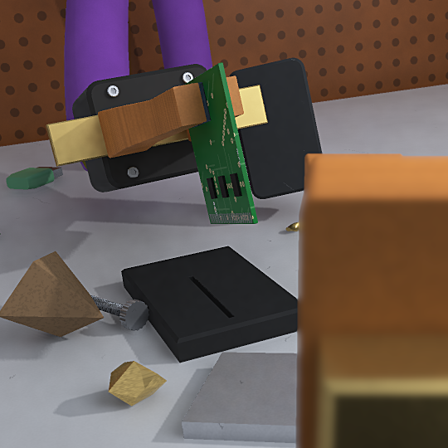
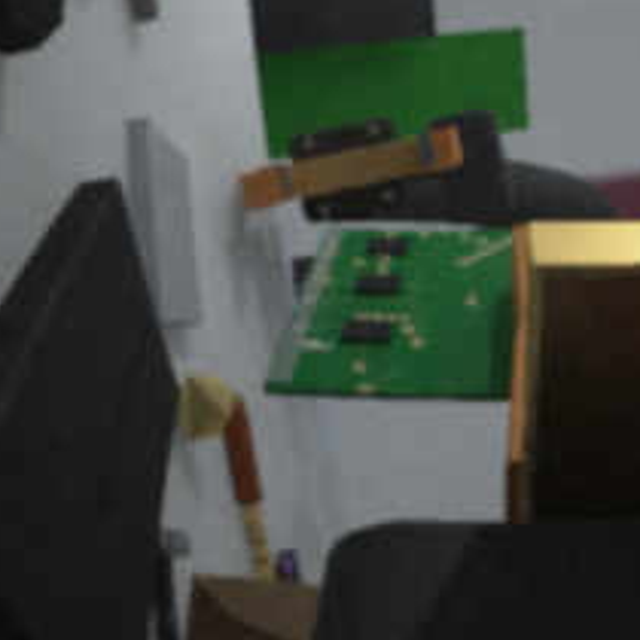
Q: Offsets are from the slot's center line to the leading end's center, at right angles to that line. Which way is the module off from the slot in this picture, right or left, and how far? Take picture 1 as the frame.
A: Right, 12 mm
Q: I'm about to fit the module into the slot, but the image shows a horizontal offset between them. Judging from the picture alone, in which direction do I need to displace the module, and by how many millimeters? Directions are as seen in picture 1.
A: Left, 12 mm.
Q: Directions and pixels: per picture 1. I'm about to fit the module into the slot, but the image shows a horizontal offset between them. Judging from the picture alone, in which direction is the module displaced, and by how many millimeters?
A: Right, 12 mm.
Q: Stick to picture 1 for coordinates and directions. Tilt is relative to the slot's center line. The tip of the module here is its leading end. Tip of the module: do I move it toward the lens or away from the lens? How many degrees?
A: Away from the lens, 12.7°
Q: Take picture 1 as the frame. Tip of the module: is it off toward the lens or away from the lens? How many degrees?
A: Toward the lens, 12.7°
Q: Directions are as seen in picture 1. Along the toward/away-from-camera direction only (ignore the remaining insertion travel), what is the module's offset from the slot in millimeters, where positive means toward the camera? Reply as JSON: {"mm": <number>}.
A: {"mm": 12}
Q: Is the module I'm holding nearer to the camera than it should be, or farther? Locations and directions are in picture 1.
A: It's nearer than it should be.
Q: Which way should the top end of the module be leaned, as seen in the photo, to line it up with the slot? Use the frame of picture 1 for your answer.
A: Right
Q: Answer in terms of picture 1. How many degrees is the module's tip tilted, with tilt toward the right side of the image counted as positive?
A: 5.9°
